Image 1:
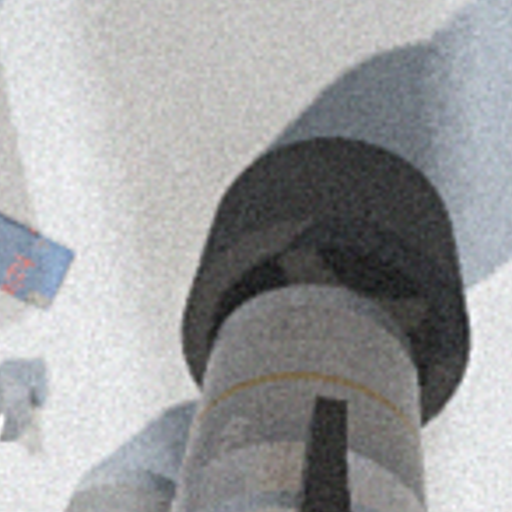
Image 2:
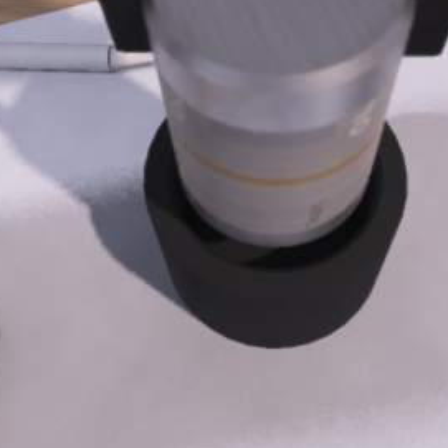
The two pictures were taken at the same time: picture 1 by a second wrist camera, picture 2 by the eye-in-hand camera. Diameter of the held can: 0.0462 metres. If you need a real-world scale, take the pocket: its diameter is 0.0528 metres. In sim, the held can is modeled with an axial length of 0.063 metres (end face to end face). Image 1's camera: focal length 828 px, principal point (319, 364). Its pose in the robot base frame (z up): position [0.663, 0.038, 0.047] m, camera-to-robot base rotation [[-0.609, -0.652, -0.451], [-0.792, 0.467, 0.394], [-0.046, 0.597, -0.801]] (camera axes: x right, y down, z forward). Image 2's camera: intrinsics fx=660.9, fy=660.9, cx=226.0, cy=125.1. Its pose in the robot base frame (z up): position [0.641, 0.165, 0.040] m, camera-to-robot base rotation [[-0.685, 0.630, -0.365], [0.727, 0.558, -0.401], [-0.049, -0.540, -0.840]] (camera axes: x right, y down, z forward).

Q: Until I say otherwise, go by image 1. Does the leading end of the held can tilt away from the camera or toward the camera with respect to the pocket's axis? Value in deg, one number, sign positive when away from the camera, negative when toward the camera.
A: 0

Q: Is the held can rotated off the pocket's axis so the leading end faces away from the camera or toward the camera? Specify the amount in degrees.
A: 0°
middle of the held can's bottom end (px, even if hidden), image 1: (313, 367)
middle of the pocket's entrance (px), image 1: (325, 349)
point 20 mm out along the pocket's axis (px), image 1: (321, 403)
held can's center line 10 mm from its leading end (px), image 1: (310, 395)
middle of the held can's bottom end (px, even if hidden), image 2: (273, 162)
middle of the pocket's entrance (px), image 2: (273, 169)
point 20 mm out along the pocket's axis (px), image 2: (274, 128)
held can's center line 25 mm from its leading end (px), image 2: (274, 104)
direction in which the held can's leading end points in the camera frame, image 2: [0.05, 0.54, 0.84]
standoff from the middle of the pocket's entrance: 8.4 mm
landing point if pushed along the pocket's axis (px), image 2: (272, 178)
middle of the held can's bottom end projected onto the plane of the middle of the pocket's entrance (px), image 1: (315, 346)
